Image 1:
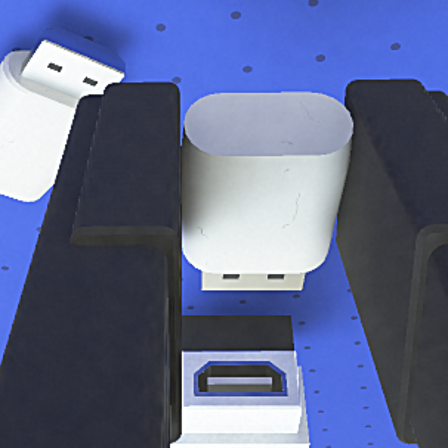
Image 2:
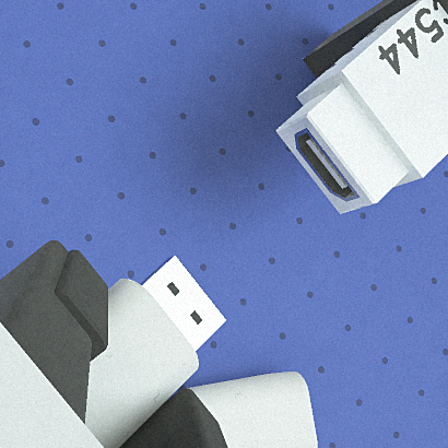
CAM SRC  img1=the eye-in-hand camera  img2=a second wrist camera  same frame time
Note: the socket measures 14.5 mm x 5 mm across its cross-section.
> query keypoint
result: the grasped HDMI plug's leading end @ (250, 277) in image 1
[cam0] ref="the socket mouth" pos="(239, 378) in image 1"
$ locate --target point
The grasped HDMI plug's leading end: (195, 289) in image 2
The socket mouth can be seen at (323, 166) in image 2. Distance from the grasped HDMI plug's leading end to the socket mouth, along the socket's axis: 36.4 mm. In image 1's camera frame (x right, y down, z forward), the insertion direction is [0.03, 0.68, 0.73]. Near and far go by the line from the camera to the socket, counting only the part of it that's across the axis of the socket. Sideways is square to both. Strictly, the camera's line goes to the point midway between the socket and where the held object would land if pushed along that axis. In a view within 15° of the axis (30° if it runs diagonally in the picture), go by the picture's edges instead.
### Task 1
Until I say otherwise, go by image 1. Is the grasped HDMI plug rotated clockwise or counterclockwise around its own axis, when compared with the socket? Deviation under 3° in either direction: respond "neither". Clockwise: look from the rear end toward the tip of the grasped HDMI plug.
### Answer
neither

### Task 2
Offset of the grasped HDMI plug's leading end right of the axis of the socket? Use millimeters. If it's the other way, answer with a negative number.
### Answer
+0.4

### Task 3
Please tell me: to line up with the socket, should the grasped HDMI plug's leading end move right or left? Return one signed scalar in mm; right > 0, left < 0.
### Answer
-0.4

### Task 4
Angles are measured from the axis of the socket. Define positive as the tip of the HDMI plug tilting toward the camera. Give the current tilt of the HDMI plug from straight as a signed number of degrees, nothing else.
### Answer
-4

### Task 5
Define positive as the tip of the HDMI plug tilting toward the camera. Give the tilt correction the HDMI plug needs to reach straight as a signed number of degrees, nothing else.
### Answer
4

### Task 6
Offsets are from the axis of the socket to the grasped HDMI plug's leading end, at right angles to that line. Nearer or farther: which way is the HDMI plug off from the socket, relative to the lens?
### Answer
Nearer

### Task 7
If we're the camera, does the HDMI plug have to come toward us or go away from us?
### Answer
away from us

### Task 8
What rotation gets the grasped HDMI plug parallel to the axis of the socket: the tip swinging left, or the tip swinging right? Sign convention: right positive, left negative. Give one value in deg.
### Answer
+1
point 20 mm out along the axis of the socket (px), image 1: (244, 319)
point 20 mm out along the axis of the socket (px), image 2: (252, 232)
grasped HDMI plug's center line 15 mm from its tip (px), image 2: (135, 345)
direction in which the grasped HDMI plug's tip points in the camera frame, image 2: [0.71, -0.61, 0.36]
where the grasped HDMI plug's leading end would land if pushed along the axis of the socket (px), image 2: (331, 163)
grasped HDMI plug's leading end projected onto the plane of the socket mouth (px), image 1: (241, 392)
